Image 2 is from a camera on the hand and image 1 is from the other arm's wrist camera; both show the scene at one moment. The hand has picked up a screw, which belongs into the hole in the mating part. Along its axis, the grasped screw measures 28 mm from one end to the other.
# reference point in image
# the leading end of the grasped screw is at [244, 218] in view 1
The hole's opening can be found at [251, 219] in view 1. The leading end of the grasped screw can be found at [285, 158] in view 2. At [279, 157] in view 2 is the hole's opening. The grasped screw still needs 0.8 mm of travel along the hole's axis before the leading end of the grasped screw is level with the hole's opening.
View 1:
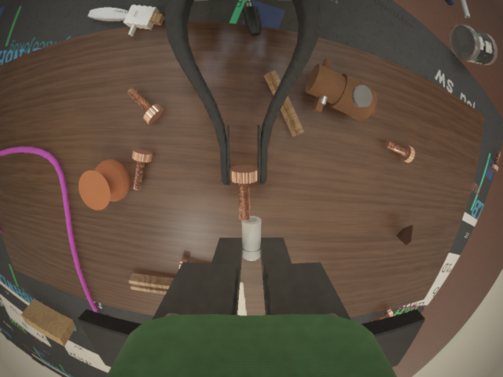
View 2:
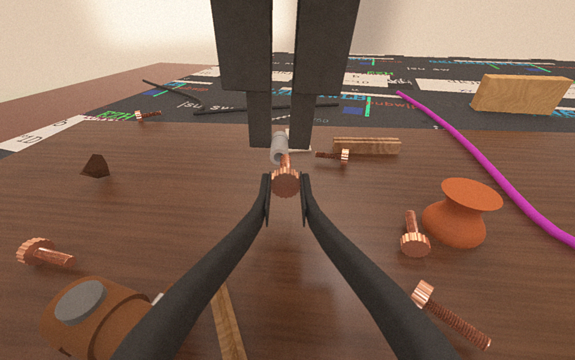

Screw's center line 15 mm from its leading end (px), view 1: [244, 193]
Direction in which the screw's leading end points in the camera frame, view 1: [0.00, 0.93, 0.37]
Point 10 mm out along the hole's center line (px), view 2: [278, 167]
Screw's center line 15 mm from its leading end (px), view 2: [285, 171]
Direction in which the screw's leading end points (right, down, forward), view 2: [0.00, -0.53, 0.85]
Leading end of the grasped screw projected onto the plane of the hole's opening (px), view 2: [285, 157]
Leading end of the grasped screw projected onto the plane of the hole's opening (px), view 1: [244, 219]
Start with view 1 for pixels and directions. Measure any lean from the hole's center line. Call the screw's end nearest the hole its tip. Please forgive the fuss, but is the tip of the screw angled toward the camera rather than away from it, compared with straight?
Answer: No
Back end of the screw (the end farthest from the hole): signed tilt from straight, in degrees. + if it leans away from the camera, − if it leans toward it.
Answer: -4.9°
